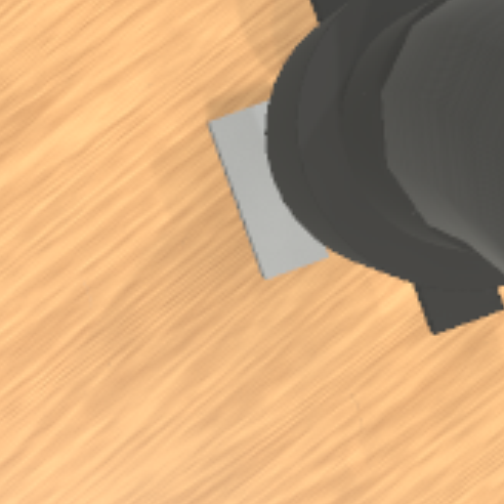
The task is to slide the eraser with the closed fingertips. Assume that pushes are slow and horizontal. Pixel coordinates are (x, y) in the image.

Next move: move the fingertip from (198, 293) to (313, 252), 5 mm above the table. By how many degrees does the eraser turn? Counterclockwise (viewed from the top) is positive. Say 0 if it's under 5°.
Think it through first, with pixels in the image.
In the image, it goes mostly right.
The center of mass is at (266, 189).
The push's line passes below the center of mass.
Pushing right, below the center of mass, turns it counterclockwise.
Answer: 39
